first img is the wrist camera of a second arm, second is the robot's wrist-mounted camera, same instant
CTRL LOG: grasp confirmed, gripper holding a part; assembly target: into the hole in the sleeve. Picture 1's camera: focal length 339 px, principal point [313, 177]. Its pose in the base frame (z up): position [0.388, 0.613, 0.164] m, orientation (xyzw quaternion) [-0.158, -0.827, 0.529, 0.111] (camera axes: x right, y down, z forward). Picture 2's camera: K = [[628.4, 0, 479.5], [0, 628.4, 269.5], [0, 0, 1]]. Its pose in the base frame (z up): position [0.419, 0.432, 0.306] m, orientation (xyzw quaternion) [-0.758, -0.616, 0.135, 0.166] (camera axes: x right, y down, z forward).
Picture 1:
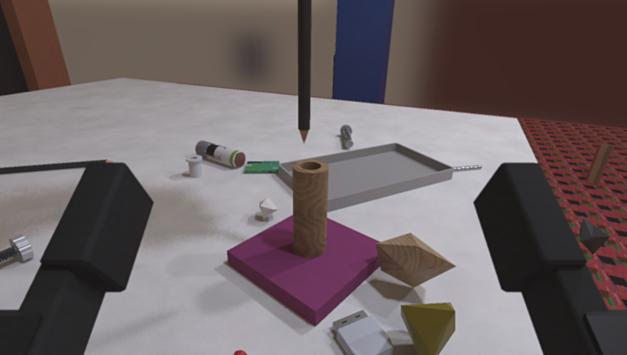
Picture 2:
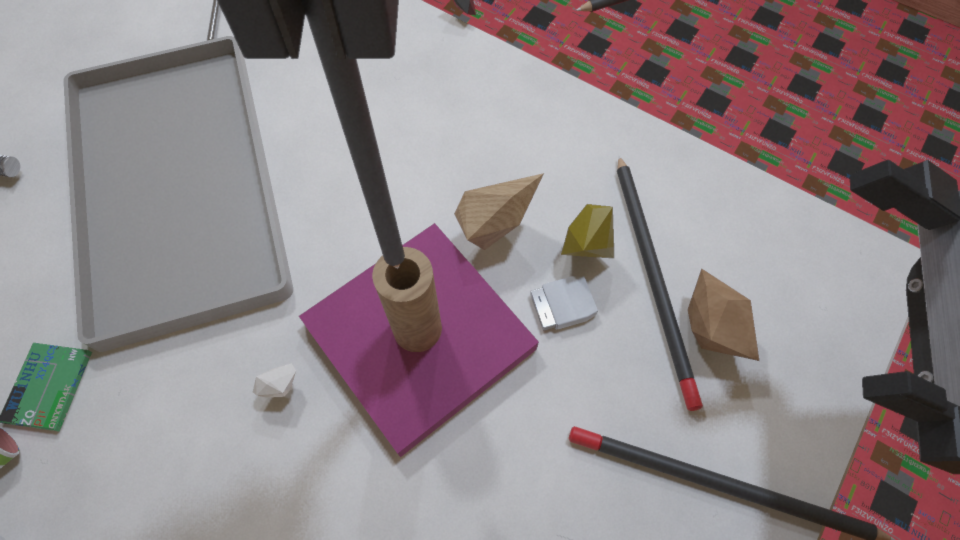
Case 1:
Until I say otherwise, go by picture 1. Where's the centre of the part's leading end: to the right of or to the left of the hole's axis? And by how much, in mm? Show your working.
Bottom at [304, 143], hole at [310, 165]
Gap along the axis ≈ 15.7 mm
Pushed straight in, it lands at [303, 166]
Its miss has a component of 6.7 px to the left
Scale that way ≈ 1.53 px/mm
Offset = 6.7 / 1.53 = 4.4 mm
Answer: left, 4.4 mm
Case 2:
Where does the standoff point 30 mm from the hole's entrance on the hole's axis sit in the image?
[311, 121]
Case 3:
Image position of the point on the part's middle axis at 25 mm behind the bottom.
[304, 104]
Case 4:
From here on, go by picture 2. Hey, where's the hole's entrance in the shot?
[402, 273]
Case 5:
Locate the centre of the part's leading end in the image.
[397, 267]
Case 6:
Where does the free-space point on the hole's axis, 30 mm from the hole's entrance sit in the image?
[393, 239]
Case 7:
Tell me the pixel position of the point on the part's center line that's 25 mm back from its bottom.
[388, 236]
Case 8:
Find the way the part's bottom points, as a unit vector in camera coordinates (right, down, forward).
[0.00, 0.42, 0.91]
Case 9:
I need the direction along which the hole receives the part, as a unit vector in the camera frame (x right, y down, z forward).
[0.00, 0.42, 0.91]
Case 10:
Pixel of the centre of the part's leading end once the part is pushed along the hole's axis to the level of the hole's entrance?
[402, 284]
